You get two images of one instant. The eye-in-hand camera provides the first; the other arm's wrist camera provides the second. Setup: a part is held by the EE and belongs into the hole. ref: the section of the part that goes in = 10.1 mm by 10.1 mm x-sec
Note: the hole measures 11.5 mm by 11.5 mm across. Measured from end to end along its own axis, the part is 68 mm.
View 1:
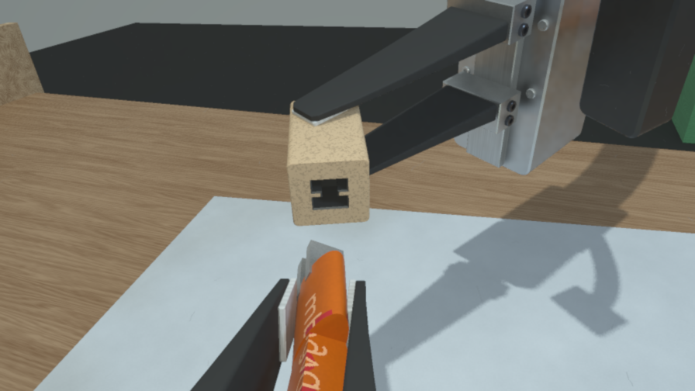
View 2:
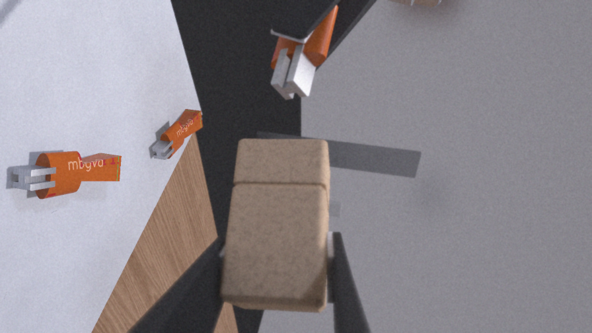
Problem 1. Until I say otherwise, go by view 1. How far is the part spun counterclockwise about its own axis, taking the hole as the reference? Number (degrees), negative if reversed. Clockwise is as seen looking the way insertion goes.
-26
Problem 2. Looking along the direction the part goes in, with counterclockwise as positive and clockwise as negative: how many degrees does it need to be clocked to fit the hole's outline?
26°
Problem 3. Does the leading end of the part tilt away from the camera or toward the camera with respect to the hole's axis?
away
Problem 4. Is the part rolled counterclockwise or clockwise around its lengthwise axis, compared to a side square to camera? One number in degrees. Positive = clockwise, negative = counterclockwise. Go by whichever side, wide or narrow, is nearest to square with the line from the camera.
+22
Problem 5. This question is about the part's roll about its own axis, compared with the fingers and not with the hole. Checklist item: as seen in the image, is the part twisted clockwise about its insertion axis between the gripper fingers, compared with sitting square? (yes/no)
Yes
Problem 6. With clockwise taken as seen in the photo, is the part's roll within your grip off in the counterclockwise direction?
No
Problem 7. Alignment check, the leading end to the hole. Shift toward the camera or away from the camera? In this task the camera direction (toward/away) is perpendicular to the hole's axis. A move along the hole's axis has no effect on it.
toward
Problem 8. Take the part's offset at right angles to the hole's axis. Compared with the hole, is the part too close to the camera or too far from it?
Too far
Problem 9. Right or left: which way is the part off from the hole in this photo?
It's off to the left.
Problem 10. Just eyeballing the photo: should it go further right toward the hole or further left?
It should go further right.
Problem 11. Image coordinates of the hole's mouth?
(329, 194)
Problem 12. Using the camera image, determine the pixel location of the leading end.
(320, 257)
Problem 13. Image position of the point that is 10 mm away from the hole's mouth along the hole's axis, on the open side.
(331, 213)
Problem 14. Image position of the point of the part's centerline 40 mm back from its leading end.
(319, 365)
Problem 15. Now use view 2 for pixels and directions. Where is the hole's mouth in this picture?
(287, 157)
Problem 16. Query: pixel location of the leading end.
(289, 90)
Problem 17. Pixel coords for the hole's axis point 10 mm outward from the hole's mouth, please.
(289, 129)
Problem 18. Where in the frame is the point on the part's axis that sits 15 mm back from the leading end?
(298, 57)
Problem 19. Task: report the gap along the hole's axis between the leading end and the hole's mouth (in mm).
28.0 mm
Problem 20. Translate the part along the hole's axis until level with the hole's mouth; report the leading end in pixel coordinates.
(283, 162)
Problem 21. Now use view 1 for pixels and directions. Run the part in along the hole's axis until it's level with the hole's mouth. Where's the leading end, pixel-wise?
(318, 199)
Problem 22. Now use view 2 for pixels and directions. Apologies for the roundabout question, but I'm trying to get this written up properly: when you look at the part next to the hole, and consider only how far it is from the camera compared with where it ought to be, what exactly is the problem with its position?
It's too far from the camera
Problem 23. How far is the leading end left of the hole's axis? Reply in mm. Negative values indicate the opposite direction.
+1.1
